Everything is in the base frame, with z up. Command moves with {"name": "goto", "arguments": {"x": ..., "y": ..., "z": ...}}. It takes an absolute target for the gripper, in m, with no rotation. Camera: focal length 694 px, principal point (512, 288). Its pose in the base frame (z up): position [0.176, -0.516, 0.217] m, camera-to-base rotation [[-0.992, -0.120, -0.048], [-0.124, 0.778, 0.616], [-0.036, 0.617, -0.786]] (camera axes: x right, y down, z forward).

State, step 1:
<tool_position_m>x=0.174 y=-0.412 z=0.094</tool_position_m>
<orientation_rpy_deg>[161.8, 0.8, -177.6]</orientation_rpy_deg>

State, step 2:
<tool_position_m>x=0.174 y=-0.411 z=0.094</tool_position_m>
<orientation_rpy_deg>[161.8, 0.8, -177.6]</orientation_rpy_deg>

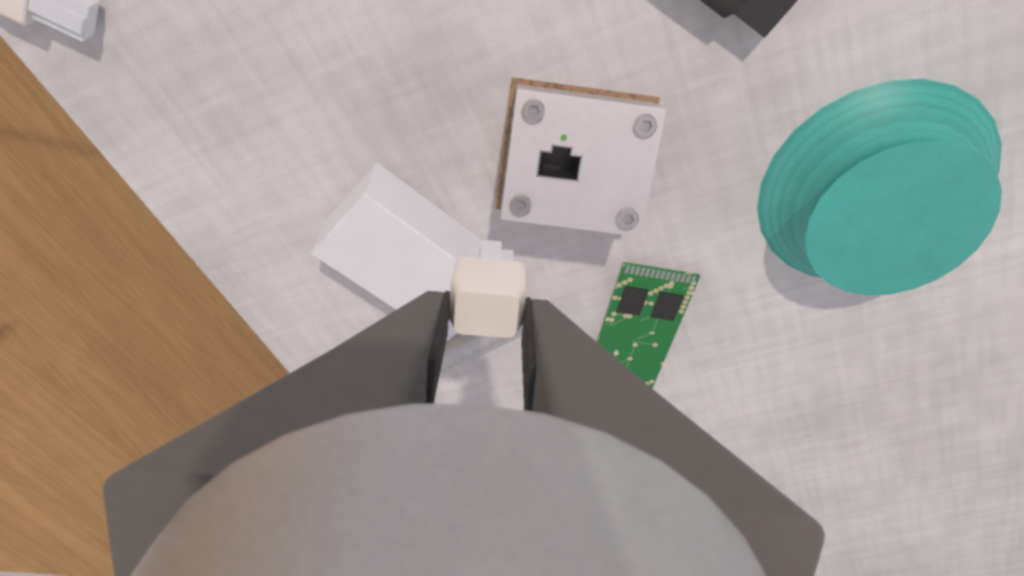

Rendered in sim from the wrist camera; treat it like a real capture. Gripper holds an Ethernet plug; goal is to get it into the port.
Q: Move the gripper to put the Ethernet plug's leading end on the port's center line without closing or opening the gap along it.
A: {"name": "goto", "arguments": {"x": 0.156, "y": -0.431, "z": 0.088}}
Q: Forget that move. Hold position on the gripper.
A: {"name": "goto", "arguments": {"x": 0.174, "y": -0.411, "z": 0.094}}
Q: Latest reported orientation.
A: [161.8, 0.8, -177.6]
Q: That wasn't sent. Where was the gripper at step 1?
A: x=0.174 y=-0.412 z=0.094
